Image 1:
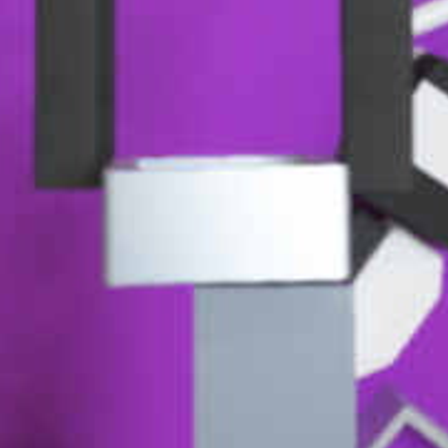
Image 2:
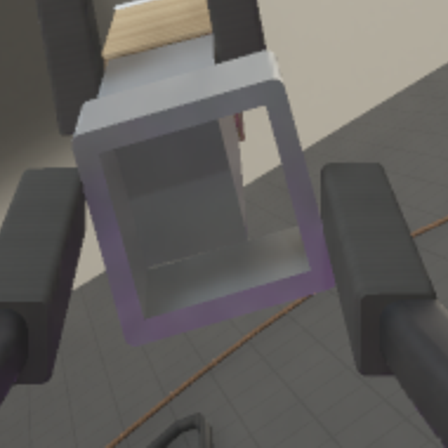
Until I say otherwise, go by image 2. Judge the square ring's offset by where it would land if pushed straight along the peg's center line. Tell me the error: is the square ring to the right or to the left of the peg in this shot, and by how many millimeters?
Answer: To the right, 5.3 millimeters
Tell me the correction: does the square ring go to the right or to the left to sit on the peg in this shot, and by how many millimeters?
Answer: To the left, 5.3 millimeters
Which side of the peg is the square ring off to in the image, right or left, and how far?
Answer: Right, 5.3 mm
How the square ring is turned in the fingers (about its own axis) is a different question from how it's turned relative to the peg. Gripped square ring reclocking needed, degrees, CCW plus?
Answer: -15°
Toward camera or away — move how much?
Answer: 4.0 mm away from the camera.
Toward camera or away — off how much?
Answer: 4.0 mm toward the camera.
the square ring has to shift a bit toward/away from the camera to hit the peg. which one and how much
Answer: away, 4.0 mm
